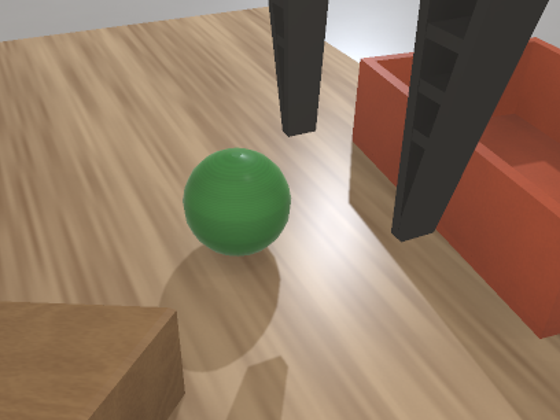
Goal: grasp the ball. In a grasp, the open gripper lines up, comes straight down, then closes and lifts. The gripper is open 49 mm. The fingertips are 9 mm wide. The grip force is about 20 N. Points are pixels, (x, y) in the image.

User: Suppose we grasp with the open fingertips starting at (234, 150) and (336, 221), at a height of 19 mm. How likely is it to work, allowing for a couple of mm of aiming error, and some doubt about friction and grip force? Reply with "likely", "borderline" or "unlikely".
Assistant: unlikely
